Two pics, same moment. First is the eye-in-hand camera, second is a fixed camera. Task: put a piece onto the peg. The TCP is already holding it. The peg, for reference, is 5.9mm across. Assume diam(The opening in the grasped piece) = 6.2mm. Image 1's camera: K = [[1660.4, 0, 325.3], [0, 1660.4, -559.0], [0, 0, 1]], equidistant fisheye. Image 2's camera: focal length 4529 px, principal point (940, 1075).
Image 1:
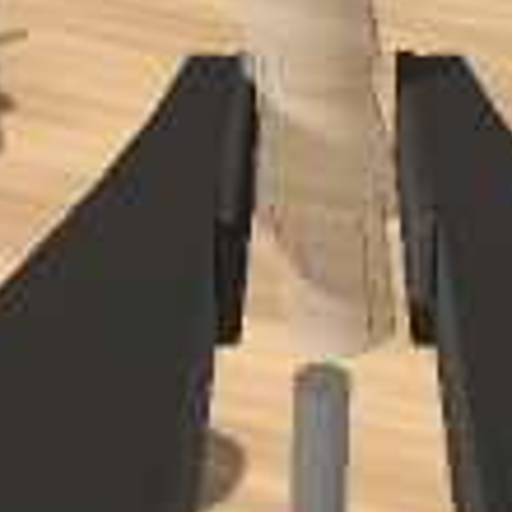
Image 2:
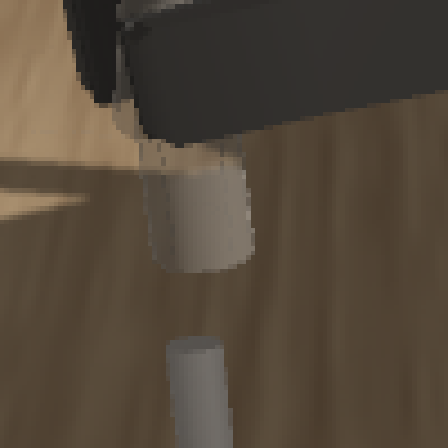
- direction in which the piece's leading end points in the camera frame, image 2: [0.03, 0.84, 0.54]
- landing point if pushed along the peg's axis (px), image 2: (213, 335)
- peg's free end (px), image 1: (321, 379)
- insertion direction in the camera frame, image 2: [0.04, 0.90, 0.44]
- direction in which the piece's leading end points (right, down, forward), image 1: [0.09, 0.99, 0.06]
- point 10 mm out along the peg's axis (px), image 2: (182, 251)
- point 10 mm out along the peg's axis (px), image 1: (323, 304)
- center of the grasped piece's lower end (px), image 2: (203, 255)
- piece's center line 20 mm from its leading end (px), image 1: (323, 159)

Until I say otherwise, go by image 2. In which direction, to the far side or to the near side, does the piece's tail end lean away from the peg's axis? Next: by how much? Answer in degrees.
7° to the near side

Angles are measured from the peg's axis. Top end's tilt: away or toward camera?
toward

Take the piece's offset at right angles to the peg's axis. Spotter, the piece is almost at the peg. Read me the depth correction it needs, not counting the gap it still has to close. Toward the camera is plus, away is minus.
+3 mm

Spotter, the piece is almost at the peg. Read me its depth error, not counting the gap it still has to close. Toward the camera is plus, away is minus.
-3 mm
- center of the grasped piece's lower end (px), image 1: (341, 330)
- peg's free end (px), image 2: (193, 344)
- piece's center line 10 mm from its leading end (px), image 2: (192, 164)
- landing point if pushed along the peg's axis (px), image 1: (339, 396)
